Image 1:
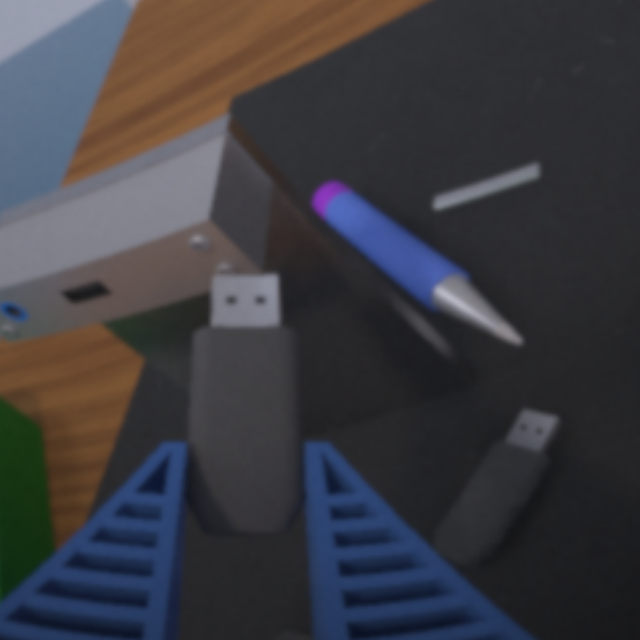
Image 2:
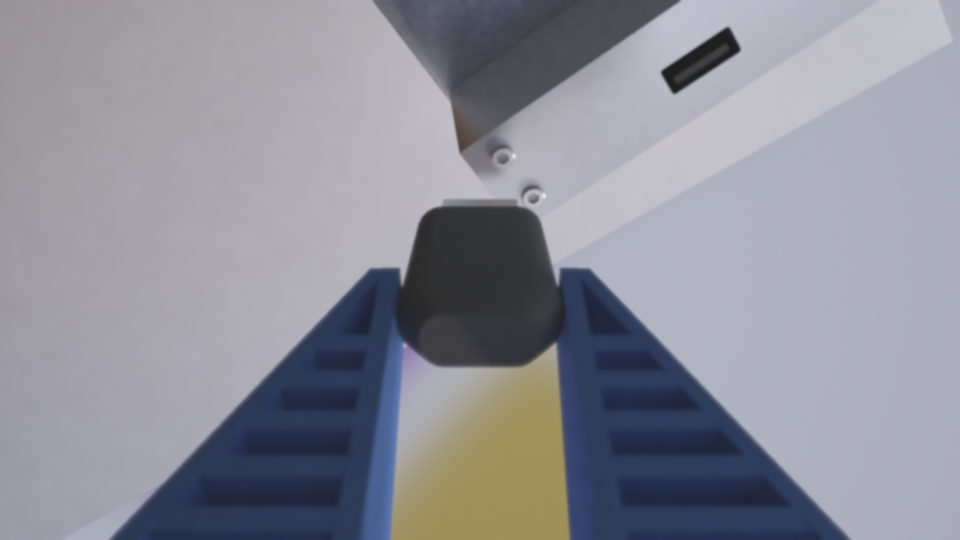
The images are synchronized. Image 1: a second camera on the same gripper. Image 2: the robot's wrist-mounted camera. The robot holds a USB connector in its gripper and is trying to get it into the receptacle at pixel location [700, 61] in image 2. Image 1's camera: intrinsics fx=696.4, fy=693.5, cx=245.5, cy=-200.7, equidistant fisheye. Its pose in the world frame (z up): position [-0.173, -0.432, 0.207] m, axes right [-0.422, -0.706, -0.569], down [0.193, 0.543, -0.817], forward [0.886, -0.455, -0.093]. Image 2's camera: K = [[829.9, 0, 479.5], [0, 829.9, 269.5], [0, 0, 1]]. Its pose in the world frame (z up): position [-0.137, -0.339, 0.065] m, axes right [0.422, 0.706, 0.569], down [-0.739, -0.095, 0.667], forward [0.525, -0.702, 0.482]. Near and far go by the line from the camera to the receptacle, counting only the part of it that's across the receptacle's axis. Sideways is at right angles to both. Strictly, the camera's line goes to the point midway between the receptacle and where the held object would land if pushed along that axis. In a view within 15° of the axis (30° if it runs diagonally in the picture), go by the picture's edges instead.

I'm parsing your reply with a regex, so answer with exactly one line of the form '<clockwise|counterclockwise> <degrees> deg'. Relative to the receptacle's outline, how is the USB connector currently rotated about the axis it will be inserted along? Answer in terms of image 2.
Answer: clockwise 35 deg
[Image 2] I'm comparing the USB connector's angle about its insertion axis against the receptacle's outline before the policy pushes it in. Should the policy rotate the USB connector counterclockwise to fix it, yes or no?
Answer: Yes.
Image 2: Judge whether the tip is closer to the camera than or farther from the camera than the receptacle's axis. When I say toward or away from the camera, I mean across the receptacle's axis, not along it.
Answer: Farther
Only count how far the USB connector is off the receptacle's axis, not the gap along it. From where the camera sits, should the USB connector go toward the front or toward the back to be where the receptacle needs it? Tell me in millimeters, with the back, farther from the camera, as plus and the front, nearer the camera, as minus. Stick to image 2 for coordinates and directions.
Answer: -1.3 mm
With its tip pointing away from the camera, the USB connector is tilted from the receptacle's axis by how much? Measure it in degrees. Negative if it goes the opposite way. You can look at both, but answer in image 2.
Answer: 14
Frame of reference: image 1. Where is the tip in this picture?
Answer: (245, 280)
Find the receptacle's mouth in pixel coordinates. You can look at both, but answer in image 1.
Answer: (85, 292)
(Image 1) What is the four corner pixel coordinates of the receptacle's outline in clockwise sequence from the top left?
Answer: (58, 291), (98, 280), (113, 293), (73, 304)
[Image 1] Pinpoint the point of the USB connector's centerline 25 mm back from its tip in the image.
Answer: (245, 397)
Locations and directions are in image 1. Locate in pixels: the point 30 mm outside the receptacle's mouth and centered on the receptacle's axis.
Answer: (46, 396)
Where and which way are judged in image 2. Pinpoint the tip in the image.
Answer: (480, 212)
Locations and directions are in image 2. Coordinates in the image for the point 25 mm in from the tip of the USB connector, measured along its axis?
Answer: (480, 261)
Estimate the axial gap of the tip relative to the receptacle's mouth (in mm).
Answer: 8.1
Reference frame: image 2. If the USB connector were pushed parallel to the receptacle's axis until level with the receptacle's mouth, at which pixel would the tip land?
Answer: (475, 189)
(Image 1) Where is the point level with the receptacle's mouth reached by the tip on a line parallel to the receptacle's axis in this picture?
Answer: (249, 250)
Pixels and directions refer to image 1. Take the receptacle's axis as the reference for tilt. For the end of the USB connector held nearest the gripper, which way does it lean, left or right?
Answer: right
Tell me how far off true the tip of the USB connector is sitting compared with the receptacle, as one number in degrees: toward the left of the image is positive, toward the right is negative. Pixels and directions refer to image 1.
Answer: 8°
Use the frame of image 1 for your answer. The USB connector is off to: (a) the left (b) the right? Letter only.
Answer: b
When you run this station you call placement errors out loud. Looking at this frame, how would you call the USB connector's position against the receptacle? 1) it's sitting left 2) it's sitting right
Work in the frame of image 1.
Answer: 2
